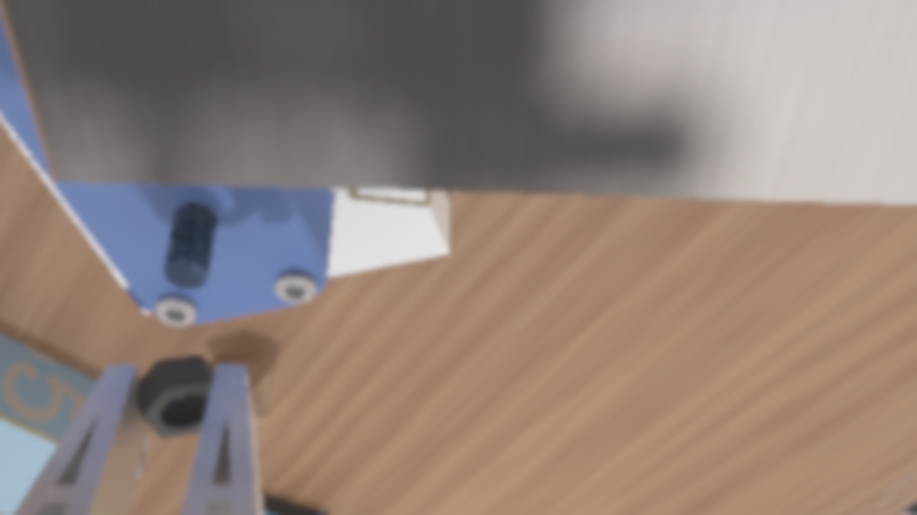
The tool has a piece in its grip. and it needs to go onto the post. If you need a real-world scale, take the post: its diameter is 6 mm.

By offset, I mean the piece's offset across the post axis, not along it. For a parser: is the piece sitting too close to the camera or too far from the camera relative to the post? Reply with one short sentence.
It is too far from the camera.
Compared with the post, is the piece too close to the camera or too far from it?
Too far
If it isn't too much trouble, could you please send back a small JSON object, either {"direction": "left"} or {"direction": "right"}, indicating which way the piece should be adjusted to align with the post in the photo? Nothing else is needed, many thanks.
{"direction": "left"}
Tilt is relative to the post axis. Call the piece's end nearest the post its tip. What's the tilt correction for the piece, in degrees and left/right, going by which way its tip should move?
21° right
